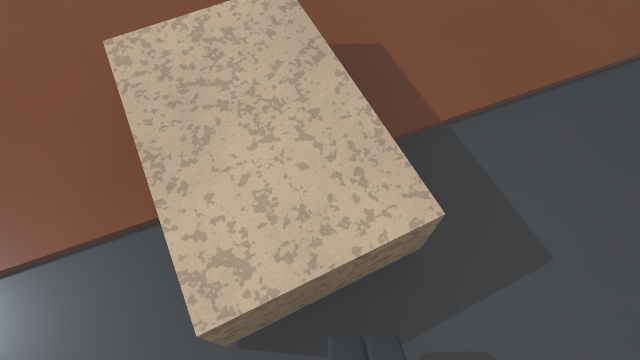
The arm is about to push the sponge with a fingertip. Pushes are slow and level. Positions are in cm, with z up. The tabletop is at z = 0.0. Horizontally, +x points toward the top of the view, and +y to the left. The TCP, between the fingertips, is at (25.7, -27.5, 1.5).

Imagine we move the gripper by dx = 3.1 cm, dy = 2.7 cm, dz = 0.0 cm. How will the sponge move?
It slides, and turns clockwise by about 10° (seen from above).

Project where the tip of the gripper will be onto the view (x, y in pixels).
(261, 232)
